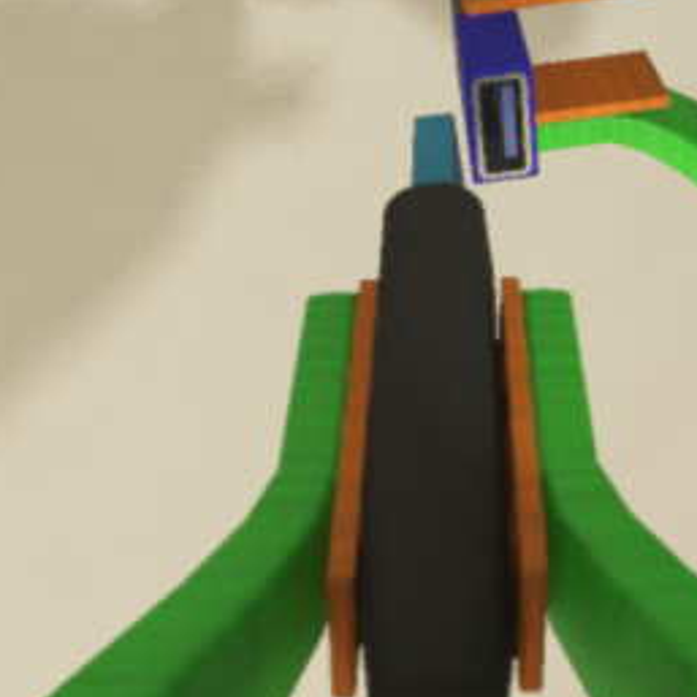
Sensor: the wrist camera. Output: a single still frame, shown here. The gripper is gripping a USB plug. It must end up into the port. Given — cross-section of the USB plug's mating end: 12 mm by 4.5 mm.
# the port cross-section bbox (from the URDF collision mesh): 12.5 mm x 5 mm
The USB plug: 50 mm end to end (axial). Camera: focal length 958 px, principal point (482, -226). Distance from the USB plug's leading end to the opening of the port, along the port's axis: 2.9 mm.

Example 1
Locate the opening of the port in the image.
(502, 126)
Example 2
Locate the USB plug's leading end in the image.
(440, 153)
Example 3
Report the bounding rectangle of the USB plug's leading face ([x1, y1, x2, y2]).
[413, 110, 466, 195]
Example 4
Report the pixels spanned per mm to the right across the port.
8.6
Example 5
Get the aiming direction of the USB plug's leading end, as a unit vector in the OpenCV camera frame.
[-0.04, -0.40, 0.92]
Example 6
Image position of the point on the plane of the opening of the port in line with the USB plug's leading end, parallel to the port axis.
(438, 137)
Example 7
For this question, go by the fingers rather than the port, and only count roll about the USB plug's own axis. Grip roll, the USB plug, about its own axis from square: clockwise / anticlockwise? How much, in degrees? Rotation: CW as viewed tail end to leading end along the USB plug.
Anticlockwise, 8°
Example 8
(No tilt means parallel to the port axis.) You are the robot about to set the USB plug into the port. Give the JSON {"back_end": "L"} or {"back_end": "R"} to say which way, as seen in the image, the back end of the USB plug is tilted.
{"back_end": "L"}
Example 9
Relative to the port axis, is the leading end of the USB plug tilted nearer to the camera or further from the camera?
Nearer
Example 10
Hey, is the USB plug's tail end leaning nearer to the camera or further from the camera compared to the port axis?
Further
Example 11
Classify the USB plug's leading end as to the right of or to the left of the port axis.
Left
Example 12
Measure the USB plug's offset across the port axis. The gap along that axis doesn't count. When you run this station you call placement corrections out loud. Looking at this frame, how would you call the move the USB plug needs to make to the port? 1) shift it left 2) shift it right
2
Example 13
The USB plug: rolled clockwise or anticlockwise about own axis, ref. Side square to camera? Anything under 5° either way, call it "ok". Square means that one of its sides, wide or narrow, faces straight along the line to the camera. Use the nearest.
Anticlockwise
